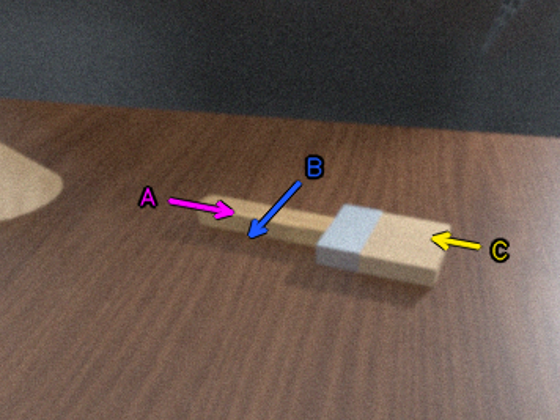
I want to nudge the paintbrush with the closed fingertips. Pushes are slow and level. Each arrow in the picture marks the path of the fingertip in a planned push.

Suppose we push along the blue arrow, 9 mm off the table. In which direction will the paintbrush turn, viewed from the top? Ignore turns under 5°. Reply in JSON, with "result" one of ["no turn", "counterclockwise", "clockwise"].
{"result": "counterclockwise"}
